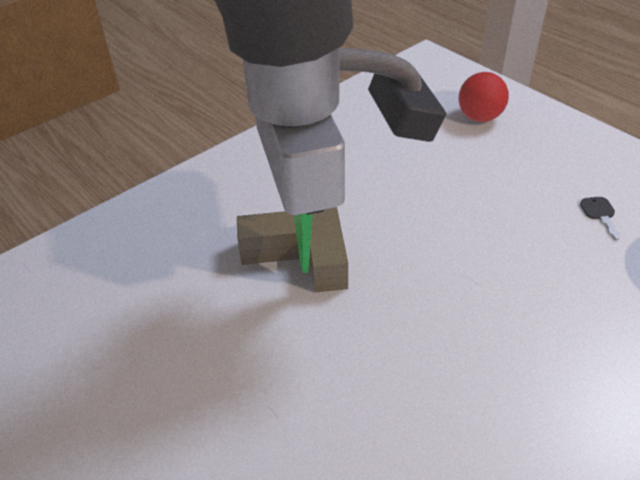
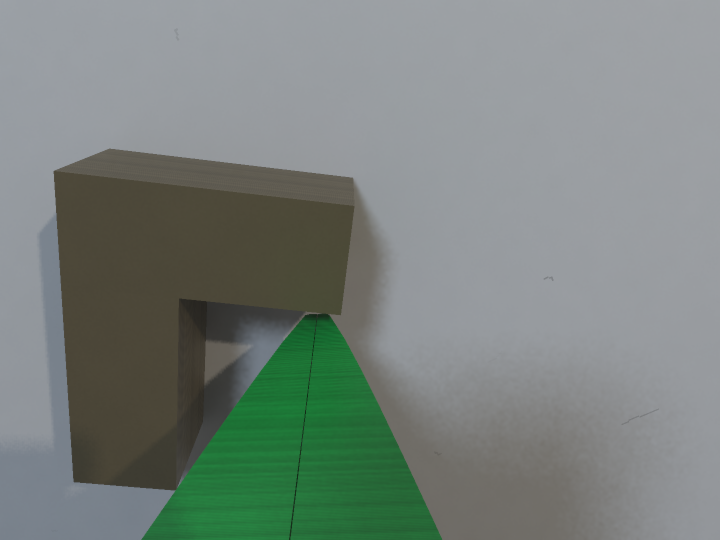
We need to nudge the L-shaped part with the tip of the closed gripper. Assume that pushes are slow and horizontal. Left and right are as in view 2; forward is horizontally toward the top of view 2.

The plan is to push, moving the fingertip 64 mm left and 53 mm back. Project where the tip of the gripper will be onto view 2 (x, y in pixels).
[115, 476]

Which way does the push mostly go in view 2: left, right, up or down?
left

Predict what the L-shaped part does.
It slides, and turns clockwise by about 15° (seen from above).
